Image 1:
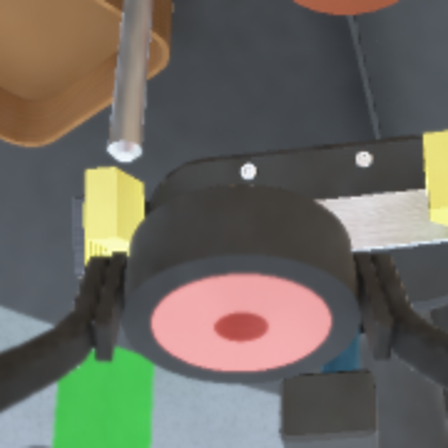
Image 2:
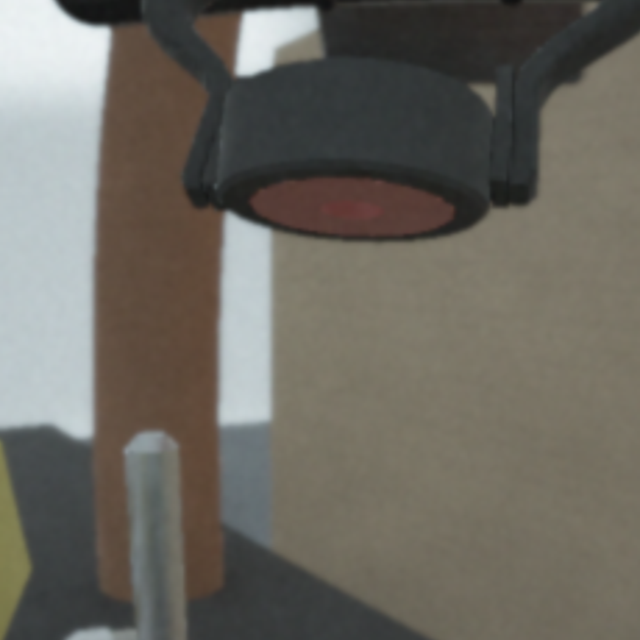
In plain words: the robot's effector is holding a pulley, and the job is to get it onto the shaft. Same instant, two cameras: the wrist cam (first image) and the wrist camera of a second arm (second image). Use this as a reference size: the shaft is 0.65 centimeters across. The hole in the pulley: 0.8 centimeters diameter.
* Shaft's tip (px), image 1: (124, 157)
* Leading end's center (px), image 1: (240, 256)
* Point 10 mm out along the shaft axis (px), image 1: (120, 203)
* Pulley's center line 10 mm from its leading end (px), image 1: (241, 309)
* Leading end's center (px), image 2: (352, 210)
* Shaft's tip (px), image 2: (151, 434)
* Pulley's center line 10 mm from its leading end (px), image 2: (356, 137)
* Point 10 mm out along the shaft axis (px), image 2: (149, 352)
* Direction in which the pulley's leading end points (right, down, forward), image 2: [-0.05, 1.00, -0.01]
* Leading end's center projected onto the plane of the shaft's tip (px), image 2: (350, 423)
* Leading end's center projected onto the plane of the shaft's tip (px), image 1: (238, 113)
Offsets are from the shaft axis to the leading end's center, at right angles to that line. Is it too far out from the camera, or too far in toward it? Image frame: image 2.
Too far out from the camera, 6.7 mm.
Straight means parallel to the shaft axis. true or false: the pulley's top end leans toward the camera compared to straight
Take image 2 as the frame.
false
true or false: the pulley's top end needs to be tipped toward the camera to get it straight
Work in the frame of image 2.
true
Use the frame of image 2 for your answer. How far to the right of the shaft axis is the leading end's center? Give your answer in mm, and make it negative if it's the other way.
25.0
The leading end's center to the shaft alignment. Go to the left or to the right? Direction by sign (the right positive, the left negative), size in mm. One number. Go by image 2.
-25.0
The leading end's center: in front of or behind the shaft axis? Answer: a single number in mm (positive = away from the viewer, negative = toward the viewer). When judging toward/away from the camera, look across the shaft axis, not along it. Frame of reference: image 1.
-15.9
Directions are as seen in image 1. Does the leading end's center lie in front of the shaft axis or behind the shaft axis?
In front
